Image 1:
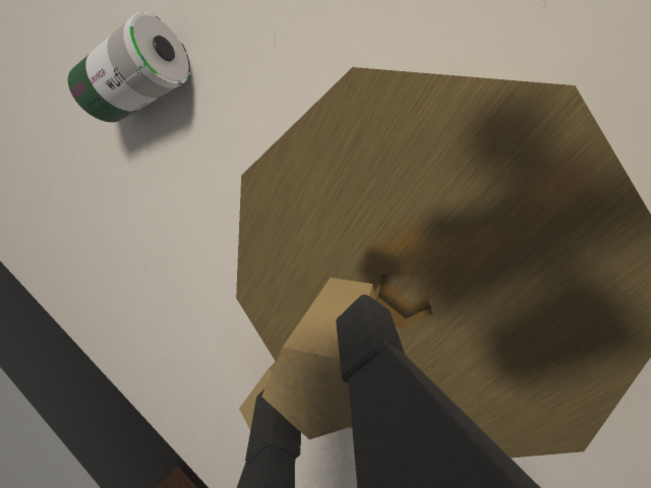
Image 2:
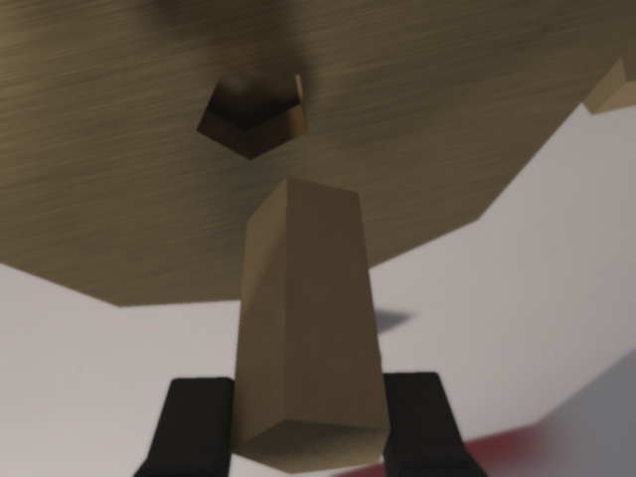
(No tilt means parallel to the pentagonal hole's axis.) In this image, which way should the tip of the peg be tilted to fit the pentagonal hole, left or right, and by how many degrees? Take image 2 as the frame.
Left, 9.6 degrees
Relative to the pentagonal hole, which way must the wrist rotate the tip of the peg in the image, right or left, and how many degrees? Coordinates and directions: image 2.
Left, 9.6 degrees
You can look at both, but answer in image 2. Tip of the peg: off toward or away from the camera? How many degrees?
Away, 9.0°
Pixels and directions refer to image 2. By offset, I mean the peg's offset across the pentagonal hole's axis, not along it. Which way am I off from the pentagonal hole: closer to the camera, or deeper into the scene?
Deeper into the scene.
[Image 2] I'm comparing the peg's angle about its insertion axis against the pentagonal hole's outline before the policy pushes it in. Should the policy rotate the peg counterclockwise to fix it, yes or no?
Yes.
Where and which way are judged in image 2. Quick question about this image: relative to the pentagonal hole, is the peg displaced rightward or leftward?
It's displaced rightward.
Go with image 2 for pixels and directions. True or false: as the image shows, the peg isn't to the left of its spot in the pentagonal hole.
True
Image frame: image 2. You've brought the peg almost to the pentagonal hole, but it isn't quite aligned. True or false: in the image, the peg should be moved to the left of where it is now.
True
